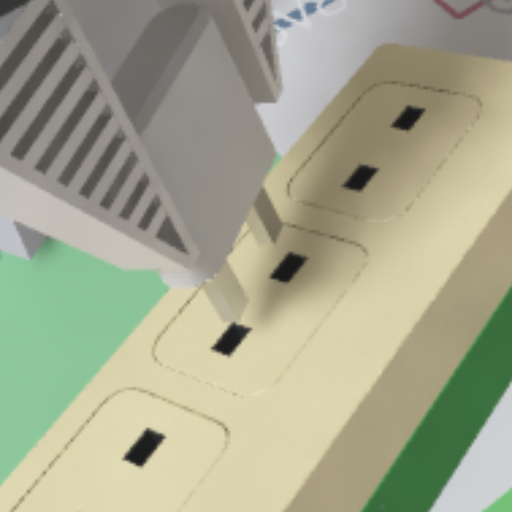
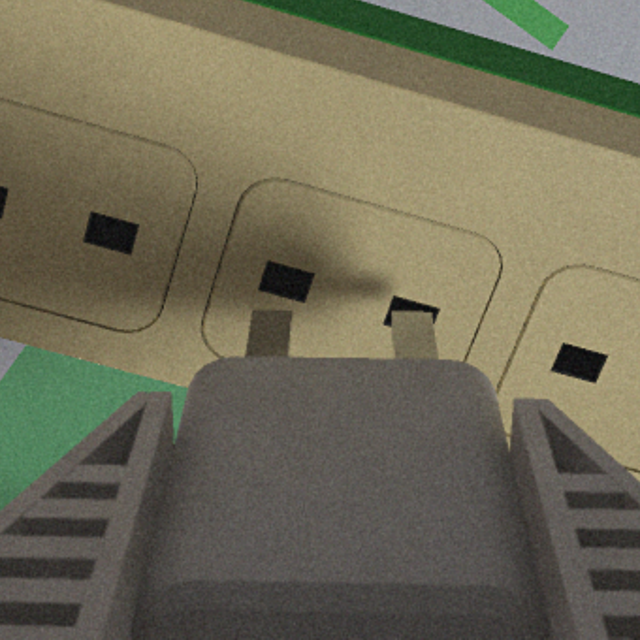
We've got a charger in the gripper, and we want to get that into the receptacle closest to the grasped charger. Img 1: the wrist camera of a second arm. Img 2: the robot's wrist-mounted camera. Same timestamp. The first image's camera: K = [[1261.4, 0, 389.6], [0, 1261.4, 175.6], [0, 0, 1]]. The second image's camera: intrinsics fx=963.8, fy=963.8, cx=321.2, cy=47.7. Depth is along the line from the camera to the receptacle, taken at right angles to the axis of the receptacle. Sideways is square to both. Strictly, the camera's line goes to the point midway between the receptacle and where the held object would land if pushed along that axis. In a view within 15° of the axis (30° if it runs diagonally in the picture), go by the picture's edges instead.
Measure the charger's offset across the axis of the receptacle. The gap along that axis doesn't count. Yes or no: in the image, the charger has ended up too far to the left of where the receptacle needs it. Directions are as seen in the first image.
No
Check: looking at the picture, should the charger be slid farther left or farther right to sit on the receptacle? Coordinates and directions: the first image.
Farther left
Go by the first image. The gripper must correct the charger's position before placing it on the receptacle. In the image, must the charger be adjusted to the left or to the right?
To the left
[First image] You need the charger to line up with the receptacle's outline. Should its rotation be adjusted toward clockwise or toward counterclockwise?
It should be adjusted toward clockwise.
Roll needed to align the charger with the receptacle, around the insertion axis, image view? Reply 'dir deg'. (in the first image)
cw 16.7
